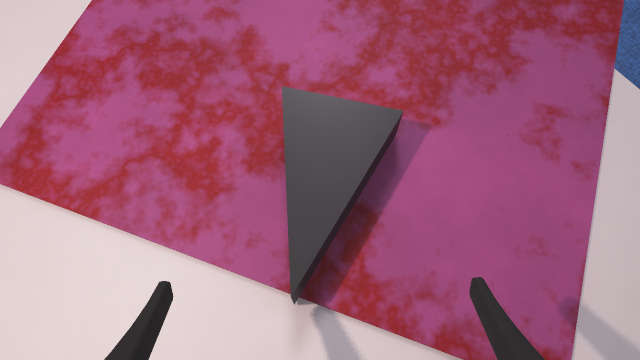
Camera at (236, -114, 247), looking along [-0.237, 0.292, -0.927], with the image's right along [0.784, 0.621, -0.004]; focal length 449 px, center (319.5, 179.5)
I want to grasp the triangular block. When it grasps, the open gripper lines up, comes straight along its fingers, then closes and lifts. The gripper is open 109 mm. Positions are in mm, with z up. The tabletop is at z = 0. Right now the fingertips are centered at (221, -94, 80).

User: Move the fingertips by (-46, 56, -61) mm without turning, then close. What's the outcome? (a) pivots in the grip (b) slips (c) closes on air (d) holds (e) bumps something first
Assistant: d

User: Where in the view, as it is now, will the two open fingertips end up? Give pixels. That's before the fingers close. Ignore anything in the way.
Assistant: (221, 172) and (418, 170)

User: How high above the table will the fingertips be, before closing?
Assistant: 19 mm

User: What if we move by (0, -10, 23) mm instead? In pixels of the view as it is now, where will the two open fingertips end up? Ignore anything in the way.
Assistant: (126, 302) and (477, 298)
